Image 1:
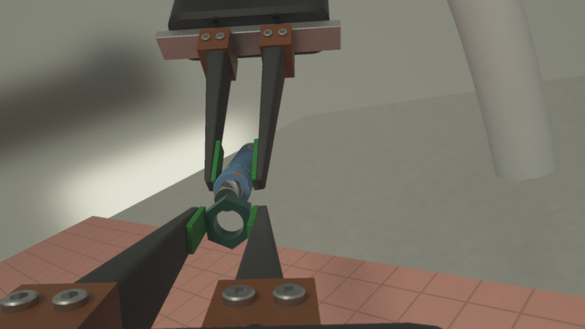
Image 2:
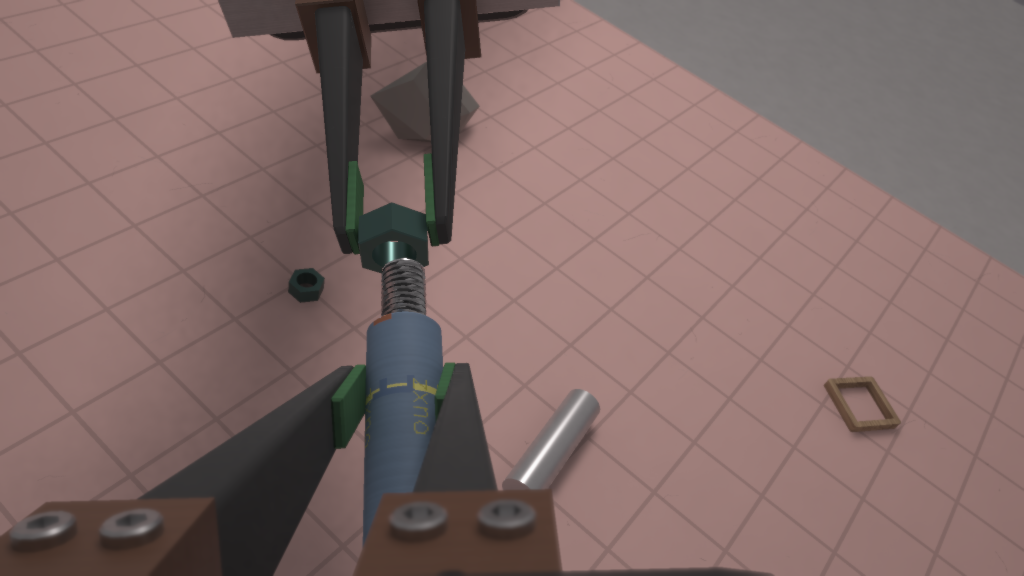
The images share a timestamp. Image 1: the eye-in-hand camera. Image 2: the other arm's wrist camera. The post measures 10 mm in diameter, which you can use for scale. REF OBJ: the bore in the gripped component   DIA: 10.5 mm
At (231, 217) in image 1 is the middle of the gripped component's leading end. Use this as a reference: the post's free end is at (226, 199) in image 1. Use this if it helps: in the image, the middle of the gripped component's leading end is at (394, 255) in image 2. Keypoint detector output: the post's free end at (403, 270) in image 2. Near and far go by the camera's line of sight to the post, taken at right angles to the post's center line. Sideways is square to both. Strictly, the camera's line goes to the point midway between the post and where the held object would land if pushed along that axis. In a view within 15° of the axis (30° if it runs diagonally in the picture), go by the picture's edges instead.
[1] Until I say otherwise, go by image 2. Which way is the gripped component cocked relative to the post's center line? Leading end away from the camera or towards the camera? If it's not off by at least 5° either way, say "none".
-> none
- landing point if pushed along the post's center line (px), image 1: (234, 211)

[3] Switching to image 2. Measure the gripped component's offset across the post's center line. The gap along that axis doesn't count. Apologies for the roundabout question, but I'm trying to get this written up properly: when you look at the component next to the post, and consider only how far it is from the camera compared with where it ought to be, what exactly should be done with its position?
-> Move it closer to the camera
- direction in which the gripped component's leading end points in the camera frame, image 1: [-0.01, -0.17, 0.99]
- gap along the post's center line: 0.85 cm
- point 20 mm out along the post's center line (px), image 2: (402, 205)
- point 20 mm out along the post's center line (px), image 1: (218, 214)
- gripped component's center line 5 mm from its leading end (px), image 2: (394, 239)

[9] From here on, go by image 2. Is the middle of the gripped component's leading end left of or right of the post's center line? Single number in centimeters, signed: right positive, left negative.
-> -0.20

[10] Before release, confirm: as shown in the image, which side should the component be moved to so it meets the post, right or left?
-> Right
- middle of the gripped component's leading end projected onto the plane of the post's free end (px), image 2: (394, 284)

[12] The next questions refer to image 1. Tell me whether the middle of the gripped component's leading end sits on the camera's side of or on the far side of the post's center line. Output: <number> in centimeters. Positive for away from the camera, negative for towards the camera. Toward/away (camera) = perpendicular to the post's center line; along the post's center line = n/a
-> 0.28

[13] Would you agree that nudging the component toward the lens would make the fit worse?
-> No
